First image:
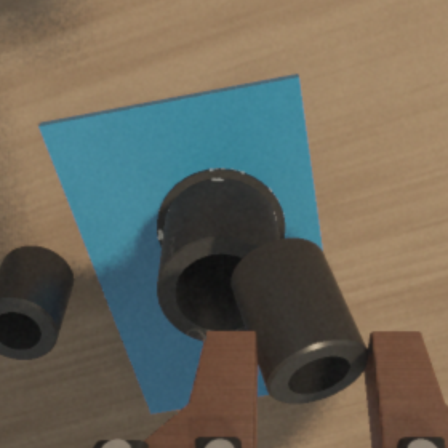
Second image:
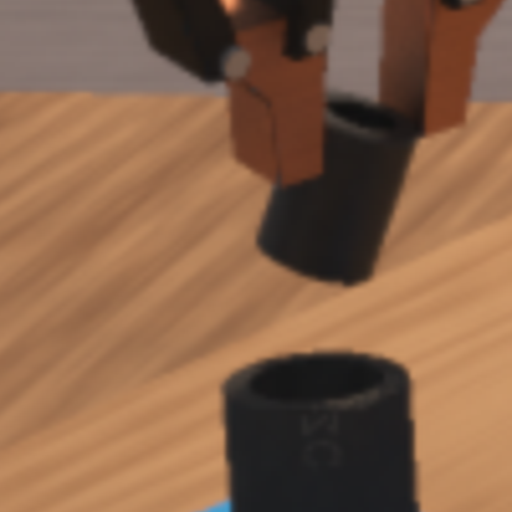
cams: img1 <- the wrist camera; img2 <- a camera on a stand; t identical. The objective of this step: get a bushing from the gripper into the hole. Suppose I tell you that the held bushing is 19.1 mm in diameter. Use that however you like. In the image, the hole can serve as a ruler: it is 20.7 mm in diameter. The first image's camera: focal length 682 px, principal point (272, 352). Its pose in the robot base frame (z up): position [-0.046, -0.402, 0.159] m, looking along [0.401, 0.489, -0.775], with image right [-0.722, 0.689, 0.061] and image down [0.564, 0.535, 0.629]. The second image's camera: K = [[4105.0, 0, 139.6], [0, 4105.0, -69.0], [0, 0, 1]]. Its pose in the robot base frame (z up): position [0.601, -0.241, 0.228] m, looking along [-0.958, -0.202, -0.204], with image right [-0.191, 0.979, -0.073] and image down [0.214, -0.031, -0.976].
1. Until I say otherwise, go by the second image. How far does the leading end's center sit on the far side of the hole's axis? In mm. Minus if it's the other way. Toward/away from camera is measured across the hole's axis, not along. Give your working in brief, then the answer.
The second image: leading end at (314, 257), hole at (315, 380)
The first image: leading end at (278, 273), hole at (221, 294)
Let g be the gap along the axis, d the offset away from the second image's camera, and s the offset to the right in the second image
s ≈ 1.0 mm
In the second image it looks 18.9 mm out along the axis: 0.95 g + 0.31 d = 18.9
In the first image it looks -4.1 mm out along the axis: 0.56 g - 0.69 d + 0.46 s = -4.1
Solving: g = 14.0 mm, d = 18.0 mm
Final answer: +18.0
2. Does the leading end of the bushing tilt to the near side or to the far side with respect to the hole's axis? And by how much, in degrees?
6 degrees to the far side
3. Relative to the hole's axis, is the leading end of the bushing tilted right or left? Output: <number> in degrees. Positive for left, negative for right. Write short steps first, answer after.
Leading end at (314, 257)
20 mm back along its center line: (352, 140)
If it were straight, that would be at (305, 132)
The difference has a component of 46.3 px right
At about 6.52 px/mm, that's 46.3 / 6.52 = 7.1 mm
Its tail end leans asin(7.1 / 20) = 21° that way, so its leading end points left
Final answer: +21
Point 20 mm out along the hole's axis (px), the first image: (222, 350)
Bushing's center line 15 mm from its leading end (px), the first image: (302, 333)
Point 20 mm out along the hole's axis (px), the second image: (307, 253)
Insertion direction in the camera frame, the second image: [0.07, 0.98, 0.20]
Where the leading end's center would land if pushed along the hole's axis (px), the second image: (319, 343)
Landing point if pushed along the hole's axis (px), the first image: (274, 237)
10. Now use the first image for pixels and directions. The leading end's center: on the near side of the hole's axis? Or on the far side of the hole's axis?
Near side
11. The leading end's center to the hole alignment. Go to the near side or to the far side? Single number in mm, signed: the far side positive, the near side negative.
+13.6
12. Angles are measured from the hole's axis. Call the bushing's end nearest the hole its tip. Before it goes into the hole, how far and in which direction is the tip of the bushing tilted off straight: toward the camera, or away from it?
17° toward the camera
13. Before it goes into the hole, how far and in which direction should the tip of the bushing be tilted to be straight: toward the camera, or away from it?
17° away from the camera
